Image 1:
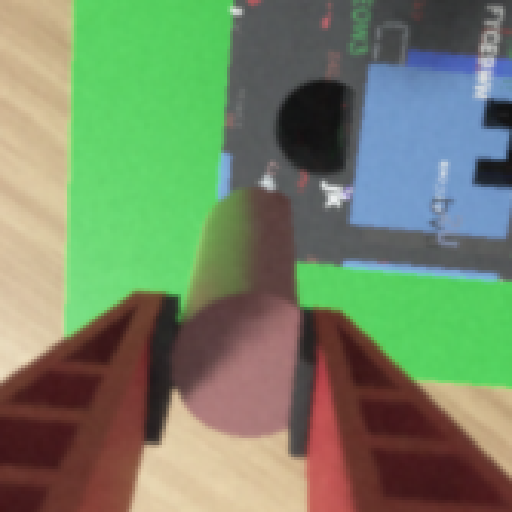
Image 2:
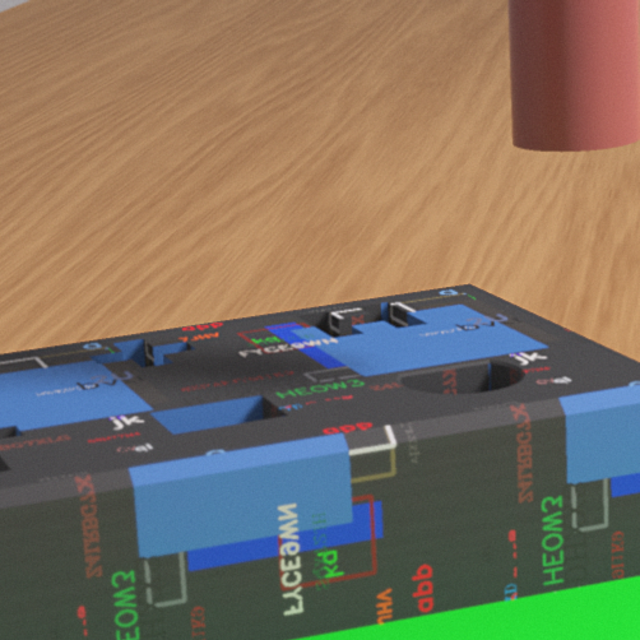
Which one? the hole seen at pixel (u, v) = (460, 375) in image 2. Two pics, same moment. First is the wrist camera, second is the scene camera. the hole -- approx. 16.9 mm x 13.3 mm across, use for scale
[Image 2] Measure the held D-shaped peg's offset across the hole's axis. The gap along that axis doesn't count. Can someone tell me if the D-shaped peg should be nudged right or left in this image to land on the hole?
It should be nudged left.
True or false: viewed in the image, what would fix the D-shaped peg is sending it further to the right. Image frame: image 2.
False
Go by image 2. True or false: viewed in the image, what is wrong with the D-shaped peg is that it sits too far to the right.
True
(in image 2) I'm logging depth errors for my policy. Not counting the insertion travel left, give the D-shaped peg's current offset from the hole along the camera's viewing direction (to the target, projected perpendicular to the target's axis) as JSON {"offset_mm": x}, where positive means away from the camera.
{"offset_mm": -4}
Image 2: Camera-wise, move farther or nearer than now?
Farther
